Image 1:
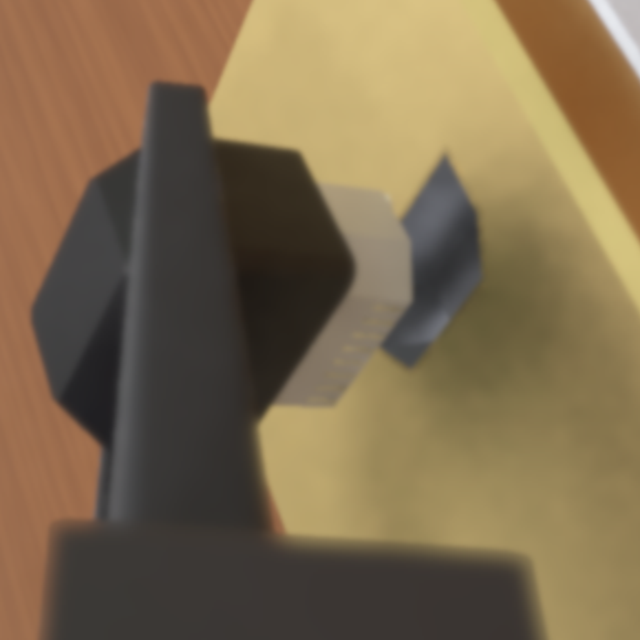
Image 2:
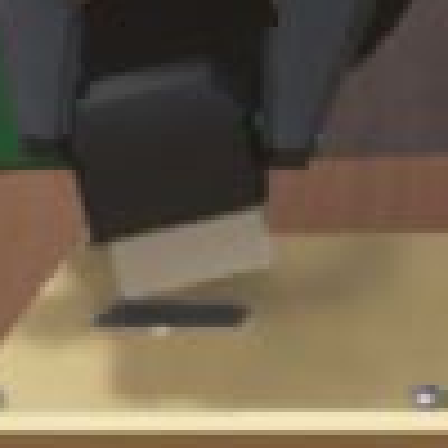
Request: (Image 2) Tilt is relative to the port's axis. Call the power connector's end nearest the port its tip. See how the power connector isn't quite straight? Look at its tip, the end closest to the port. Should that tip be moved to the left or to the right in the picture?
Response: Left
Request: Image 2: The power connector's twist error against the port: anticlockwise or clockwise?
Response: The twist error is anticlockwise.
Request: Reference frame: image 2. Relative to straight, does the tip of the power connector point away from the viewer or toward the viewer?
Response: away
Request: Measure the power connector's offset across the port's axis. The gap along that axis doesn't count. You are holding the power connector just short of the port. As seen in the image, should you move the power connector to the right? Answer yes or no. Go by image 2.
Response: No
